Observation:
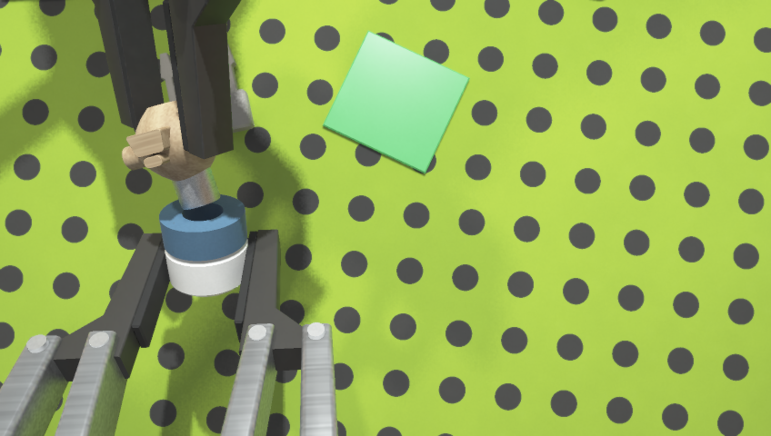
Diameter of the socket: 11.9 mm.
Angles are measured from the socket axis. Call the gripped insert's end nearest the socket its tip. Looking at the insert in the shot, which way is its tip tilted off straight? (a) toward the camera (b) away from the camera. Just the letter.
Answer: a

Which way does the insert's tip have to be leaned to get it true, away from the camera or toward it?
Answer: Away

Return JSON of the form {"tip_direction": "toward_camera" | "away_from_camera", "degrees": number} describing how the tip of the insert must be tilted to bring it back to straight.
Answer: {"tip_direction": "away_from_camera", "degrees": 18}

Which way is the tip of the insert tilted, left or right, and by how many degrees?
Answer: Right, 12 degrees
